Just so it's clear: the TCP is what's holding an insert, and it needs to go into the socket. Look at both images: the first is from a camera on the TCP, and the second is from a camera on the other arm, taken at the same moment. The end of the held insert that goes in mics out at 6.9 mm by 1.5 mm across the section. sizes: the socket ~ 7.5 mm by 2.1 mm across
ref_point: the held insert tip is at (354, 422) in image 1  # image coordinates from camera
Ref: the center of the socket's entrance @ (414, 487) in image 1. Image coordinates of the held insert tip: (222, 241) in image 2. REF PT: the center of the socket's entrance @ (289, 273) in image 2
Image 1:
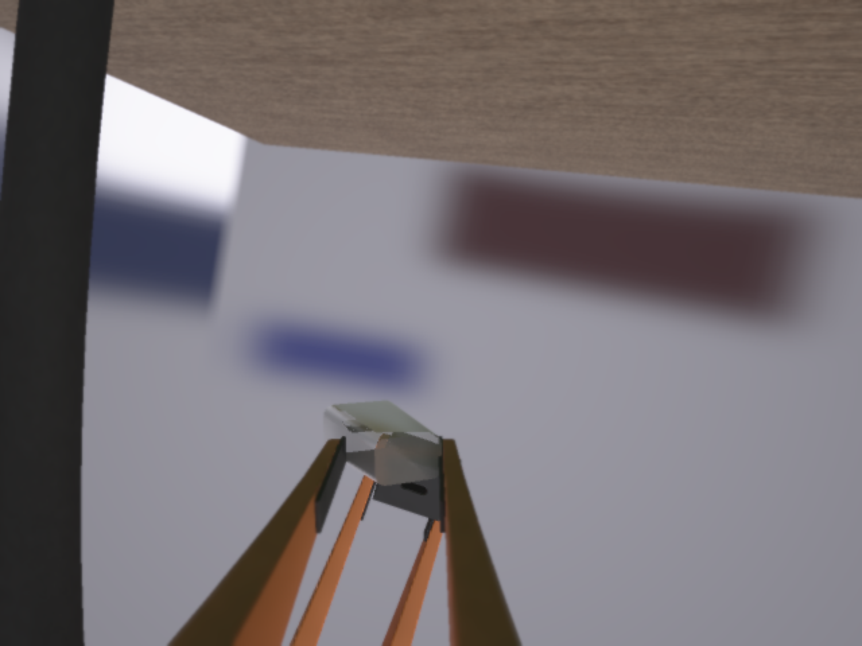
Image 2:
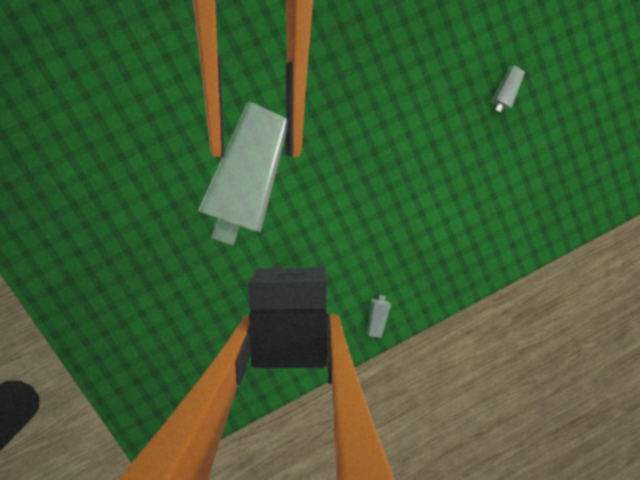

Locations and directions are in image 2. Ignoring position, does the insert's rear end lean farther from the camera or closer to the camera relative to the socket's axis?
farther
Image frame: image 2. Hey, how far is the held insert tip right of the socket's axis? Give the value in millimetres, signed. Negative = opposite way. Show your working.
Leading end at (222, 241), socket at (289, 273)
Gap along the axis ≈ 6.6 mm
Pushed straight in, it lands at (223, 262)
Its miss has a component of 65.4 px left
Scale that way ≈ 3.54 px/mm
Offset = 65.4 / 3.54 = 18.5 mm
Answer: -18.5
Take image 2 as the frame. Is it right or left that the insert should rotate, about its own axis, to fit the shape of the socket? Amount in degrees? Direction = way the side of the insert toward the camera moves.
left, 19°
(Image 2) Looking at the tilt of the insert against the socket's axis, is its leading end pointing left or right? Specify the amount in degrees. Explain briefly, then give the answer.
Leading end at (222, 241)
30 mm back along its center line: (254, 149)
If it were straight, that would be at (217, 139)
The difference has a component of 37.0 px right
At about 3.42 px/mm, that's 37.0 / 3.42 = 10.8 mm
Its rear end leans asin(10.8 / 30) = 21° that way, so its leading end points left
Answer: left, 21°
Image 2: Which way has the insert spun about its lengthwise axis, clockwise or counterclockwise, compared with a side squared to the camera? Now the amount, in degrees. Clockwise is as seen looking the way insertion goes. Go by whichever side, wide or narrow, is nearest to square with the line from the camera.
counterclockwise, 7°
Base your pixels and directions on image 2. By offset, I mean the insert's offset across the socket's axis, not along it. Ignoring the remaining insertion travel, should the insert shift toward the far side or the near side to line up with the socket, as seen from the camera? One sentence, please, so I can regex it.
It should shift toward the near side.
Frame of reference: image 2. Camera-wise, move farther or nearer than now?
Nearer
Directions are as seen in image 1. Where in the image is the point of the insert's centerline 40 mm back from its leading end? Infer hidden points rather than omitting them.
(406, 457)
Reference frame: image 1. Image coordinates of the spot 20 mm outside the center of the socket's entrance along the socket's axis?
(411, 520)
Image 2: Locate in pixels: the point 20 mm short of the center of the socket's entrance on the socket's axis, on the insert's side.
(287, 198)
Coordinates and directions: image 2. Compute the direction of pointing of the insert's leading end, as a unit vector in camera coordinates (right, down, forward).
[-0.32, 0.95, -0.06]
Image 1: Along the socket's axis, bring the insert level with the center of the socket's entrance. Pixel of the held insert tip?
(357, 415)
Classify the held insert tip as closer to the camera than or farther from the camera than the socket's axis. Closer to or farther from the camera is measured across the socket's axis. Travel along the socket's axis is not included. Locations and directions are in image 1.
closer
